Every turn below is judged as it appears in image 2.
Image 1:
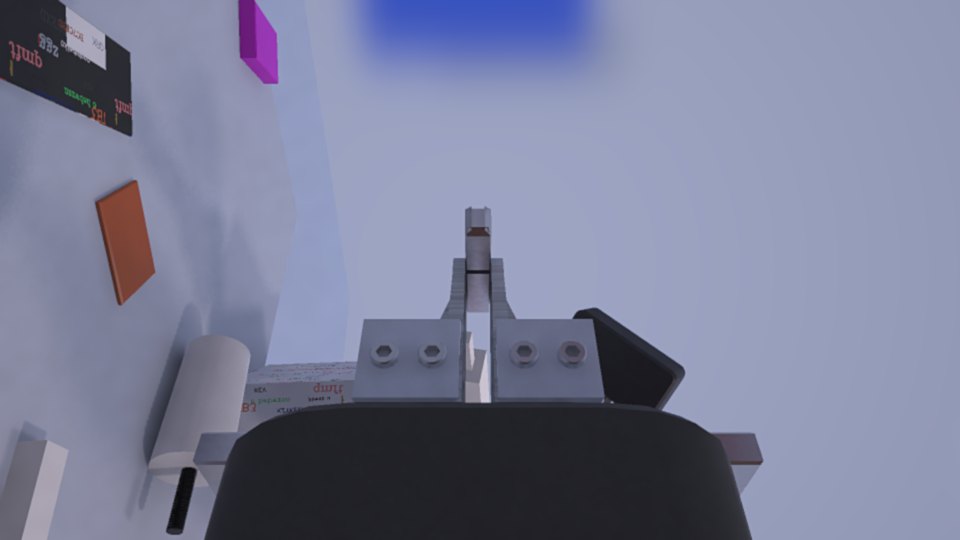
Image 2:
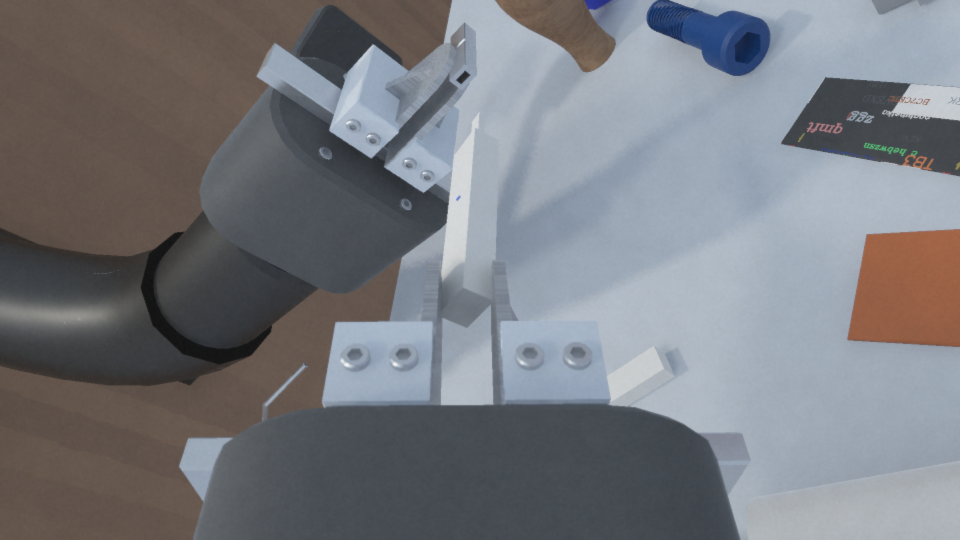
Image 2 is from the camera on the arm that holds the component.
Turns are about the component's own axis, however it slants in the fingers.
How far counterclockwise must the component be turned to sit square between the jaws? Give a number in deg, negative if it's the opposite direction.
31
